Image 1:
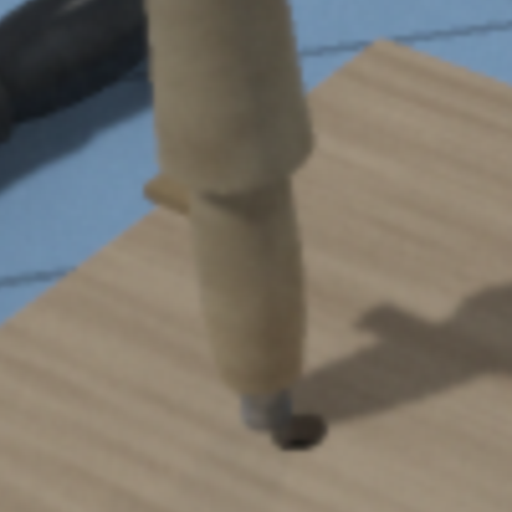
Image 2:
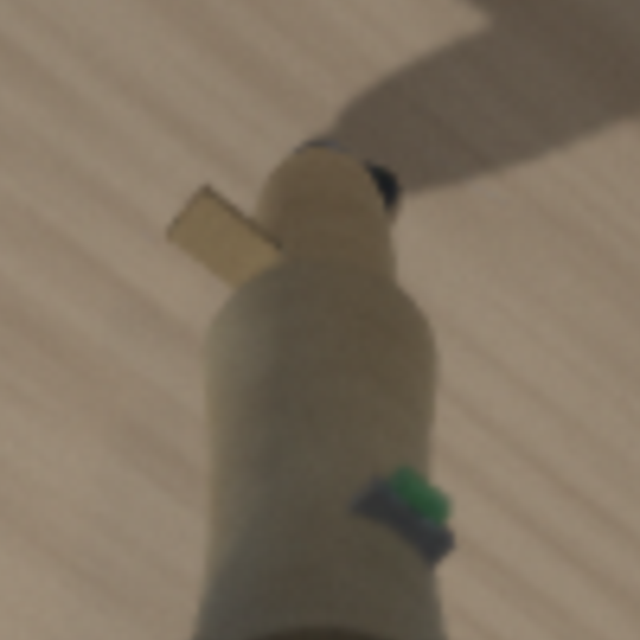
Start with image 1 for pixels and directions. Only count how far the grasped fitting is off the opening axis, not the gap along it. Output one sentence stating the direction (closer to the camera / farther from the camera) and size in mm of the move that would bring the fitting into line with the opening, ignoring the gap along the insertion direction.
Move it 1.9 mm closer to the camera.
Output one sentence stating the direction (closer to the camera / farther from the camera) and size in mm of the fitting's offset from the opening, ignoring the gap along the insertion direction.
The fitting is 1.9 mm farther from the camera.
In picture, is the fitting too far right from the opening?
No
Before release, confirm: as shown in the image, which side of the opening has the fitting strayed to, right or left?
Left
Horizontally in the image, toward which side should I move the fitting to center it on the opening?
The right.
